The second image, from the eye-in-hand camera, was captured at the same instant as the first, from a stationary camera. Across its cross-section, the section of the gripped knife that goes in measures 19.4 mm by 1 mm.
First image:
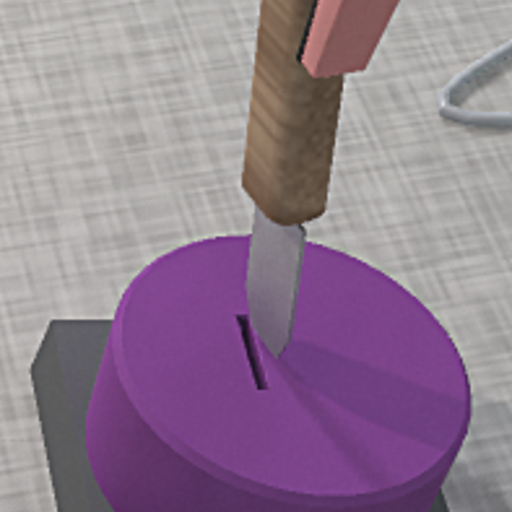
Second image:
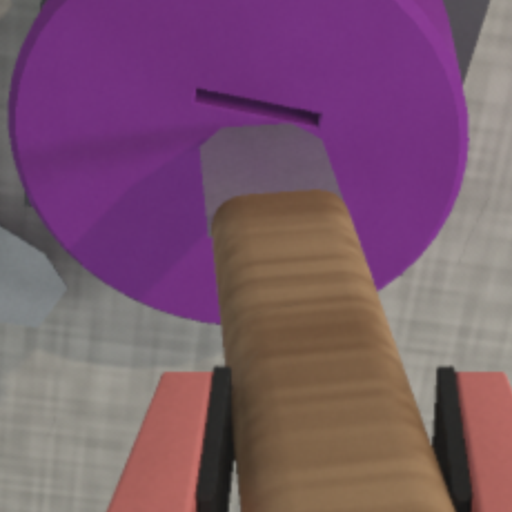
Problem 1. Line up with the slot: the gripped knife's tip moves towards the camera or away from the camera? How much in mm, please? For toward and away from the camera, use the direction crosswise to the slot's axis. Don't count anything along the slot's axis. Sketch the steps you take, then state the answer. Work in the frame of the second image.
The second image: tip at (256, 126), slot at (257, 108)
The first image: tip at (264, 342), slot at (253, 352)
Let g be the gap along the axis, d the offset away from the second image's camera, and s the offset to the right in the second image
s ≈ 0.3 mm
In the second image it looks 2.9 mm out along the axis: 0.47 g + 0.89 d = 2.9
In the first image it looks 2.8 mm out along the axis: 0.72 g + 0.35 d + 0.6 s = 2.8
Solving: g = 2.8 mm, d = 1.8 mm
Final answer: Towards, 1.8 mm
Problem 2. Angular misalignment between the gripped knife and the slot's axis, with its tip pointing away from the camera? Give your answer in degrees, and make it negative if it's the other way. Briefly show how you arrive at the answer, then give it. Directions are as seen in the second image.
If it were straight, the gripped knife would be seen about 29° from end-on
It's seen about 23° from end-on
Its tail end leans 29 - 23 = 6° towards the camera, so its tip points away from the camera
Final answer: 6
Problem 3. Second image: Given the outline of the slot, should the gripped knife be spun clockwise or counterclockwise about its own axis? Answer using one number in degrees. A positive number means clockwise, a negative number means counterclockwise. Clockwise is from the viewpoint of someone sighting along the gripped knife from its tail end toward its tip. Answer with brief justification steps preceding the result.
Across its tip, its midline runs from (221, 129) to (291, 124)
Matched to the slot, that would run from (222, 121) to (291, 131)
So it's rolled about 13° counterclockwise
Final answer: 13
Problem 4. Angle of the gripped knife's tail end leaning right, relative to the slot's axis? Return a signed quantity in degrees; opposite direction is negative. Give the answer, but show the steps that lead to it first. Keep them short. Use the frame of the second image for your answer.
Tip at (256, 126)
50 mm back along its center line: (291, 279)
If it were straight, that would be at (232, 314)
The difference has a component of 53.2 px right
At about 7.93 px/mm, that's 53.2 / 7.93 = 6.7 mm
Its tail end leans asin(6.7 / 50) = 8° that way, so its tip points left
Final answer: 8
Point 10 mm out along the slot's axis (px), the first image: (265, 319)
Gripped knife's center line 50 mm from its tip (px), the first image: (289, 145)
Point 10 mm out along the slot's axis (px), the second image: (253, 138)
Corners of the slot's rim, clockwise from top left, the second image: (196, 89), (320, 114), (317, 127), (193, 102)
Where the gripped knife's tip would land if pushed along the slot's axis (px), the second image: (257, 119)
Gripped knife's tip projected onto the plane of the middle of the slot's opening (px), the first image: (261, 350)
